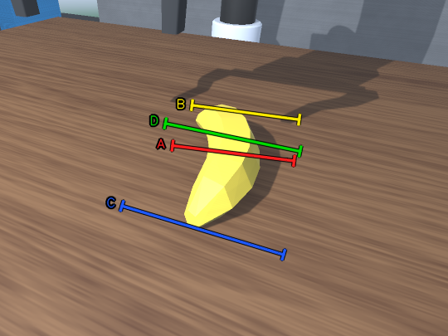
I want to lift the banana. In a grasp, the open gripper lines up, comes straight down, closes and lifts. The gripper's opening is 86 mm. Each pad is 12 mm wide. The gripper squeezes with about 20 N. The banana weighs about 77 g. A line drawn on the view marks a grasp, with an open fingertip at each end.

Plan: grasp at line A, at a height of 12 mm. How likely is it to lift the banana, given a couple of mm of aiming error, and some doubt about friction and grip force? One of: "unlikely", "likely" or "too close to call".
likely
